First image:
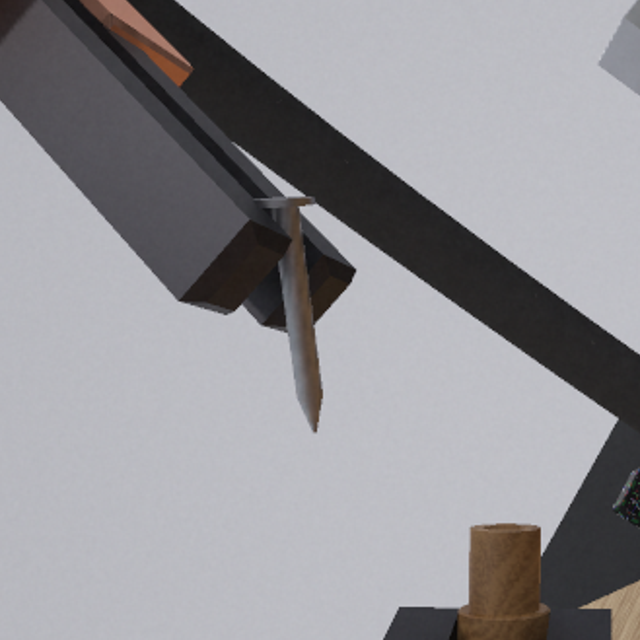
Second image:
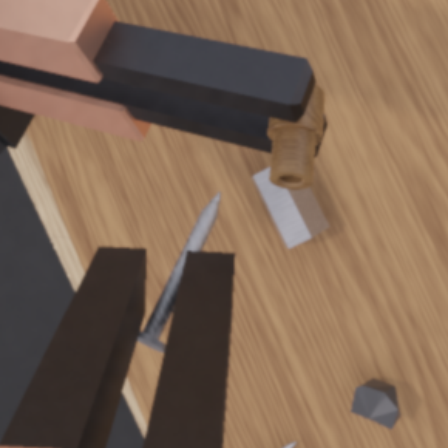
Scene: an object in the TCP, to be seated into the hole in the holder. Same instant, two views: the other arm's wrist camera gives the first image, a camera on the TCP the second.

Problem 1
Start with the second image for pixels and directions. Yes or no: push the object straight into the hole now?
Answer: No. Swing the object's rear end 17° right, pivoting on its leading end. Move the object 14.8 mm right and 22.2 mm away from the camera. Then guide it straight in.
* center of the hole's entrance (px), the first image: [505, 527]
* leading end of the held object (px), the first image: [314, 432]
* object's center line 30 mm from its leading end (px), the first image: [285, 208]
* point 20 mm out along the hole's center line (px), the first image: [507, 389]
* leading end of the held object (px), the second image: [220, 192]
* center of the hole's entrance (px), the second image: [290, 181]
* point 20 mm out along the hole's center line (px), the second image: [282, 265]
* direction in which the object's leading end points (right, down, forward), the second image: [0.40, -0.78, 0.48]
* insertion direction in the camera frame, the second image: [0.12, -0.84, 0.53]
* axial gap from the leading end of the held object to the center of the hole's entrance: 13.7 mm
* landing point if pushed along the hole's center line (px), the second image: [229, 131]
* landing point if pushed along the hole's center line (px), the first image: [312, 533]
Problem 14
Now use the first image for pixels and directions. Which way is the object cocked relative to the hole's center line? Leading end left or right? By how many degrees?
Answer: right, 7°
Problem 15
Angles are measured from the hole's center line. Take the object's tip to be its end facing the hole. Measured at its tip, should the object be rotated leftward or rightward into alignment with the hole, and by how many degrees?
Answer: Leftward, 7°
